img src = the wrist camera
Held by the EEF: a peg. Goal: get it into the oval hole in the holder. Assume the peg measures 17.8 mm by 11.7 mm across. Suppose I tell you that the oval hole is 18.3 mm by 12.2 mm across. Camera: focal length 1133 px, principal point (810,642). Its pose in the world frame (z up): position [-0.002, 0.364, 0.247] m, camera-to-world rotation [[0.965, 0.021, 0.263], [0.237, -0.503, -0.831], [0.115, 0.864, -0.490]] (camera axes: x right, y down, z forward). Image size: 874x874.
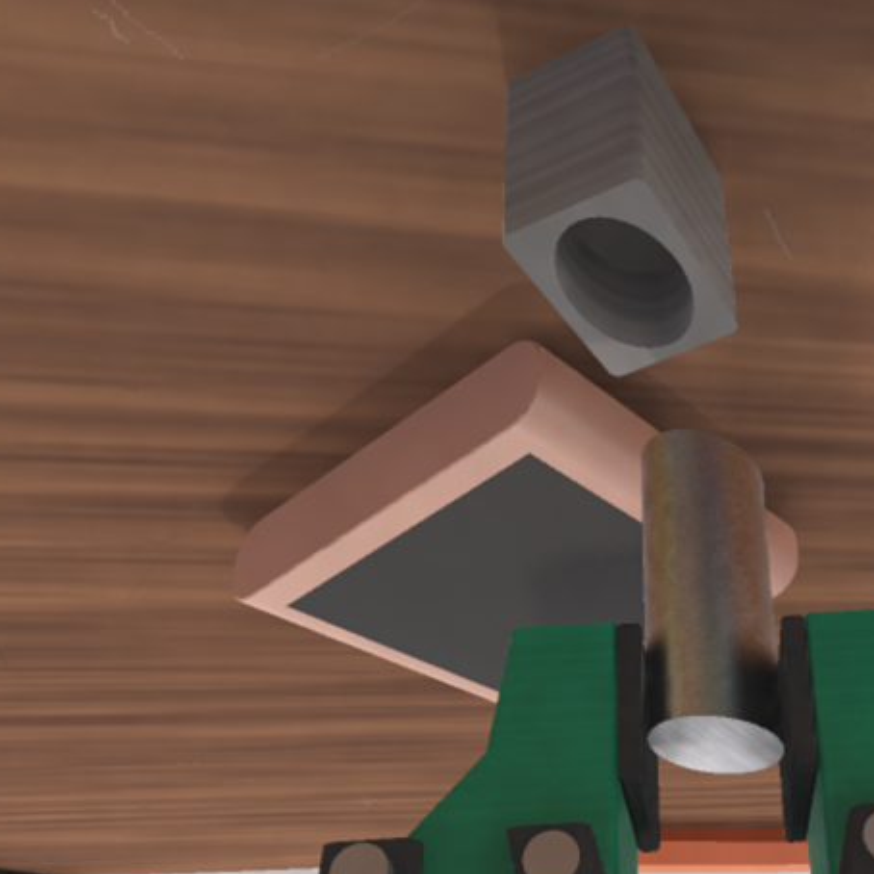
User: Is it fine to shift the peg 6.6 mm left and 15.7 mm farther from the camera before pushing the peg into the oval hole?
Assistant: Not yet. That move goes the wrong way. Swing the peg's rear end 4.9° closer to the camera, pivoting on its tip. Move the peg 6.6 mm left and 15.7 mm closer to the camera. Then push it straight in.
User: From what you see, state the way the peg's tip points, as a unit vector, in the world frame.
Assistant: [0.01, 0.09, -1.00]
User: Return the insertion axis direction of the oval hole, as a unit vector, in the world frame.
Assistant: [0.00, 0.00, -1.00]
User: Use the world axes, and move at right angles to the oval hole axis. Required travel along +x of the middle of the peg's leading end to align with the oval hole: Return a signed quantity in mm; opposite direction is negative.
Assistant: -9.3
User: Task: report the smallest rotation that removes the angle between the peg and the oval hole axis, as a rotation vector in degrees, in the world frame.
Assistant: [-5, 1, 0]
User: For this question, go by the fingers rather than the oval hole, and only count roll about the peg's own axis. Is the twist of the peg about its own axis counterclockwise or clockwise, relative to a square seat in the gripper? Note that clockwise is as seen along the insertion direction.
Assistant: counterclockwise
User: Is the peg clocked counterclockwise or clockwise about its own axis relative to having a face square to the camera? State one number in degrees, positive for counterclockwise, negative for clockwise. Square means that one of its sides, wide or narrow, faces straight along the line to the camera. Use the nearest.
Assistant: 24.8
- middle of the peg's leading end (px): (703,474)
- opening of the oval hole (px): (626,286)
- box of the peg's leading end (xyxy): [641, 429, 762, 514]
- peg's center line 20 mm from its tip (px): (712,641)
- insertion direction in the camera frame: [-0.12, -0.86, 0.49]
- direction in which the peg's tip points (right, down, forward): [-0.08, -0.90, 0.42]
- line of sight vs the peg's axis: 56.6°
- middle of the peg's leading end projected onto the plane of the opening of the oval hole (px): (696,391)
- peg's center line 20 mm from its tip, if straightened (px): (717,633)
